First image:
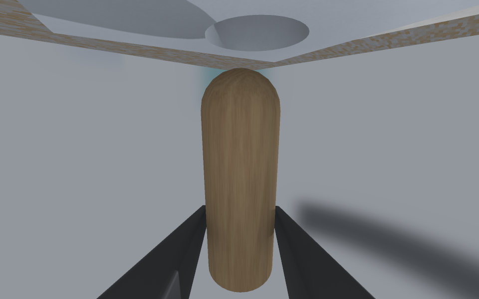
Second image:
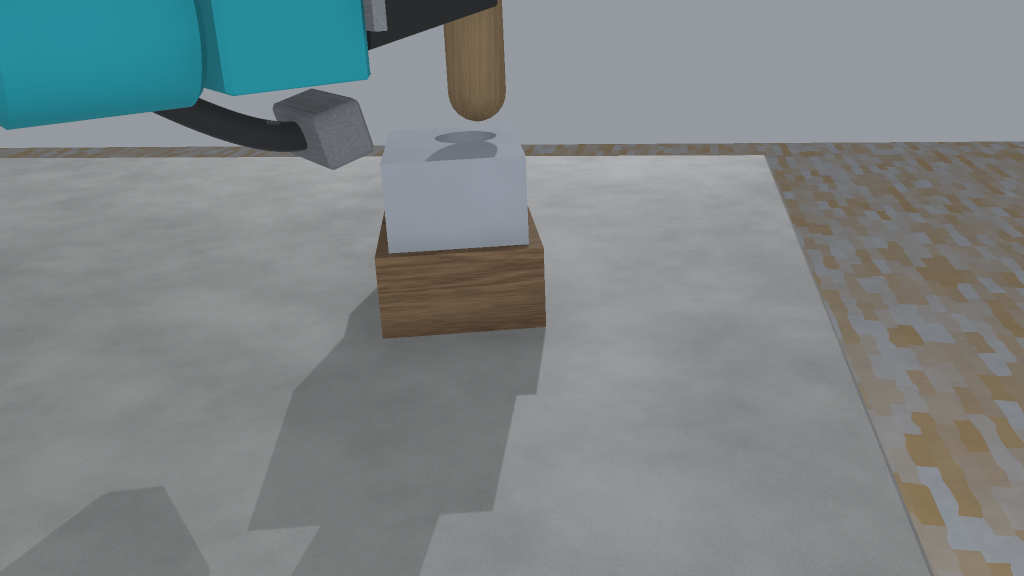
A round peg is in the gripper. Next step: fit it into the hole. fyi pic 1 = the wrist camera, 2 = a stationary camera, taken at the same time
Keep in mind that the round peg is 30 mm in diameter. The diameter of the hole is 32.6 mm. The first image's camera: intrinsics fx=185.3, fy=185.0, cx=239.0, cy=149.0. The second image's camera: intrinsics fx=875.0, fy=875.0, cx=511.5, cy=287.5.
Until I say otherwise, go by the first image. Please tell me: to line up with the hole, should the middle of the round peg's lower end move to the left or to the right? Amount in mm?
5.1 mm right
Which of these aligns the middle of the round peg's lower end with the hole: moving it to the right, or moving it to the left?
Right
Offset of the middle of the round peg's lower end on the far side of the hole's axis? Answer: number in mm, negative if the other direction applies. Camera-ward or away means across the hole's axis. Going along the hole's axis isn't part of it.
5.5
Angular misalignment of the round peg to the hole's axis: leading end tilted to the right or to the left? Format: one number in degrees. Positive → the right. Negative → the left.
0
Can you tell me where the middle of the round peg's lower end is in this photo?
(240, 69)
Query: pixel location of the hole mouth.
(255, 37)
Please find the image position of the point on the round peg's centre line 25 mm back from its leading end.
(240, 137)
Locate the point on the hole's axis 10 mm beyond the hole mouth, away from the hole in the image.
(255, 71)
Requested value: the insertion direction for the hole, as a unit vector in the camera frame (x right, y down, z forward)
[0.00, -0.97, -0.25]
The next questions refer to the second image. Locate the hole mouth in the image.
(465, 136)
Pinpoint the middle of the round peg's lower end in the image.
(478, 120)
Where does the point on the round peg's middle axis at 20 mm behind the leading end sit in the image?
(476, 81)
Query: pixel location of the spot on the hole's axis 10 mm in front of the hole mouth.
(464, 117)
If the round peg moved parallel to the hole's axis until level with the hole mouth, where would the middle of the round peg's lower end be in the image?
(479, 136)
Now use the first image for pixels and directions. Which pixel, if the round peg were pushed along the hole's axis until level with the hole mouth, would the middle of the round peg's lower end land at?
(240, 43)
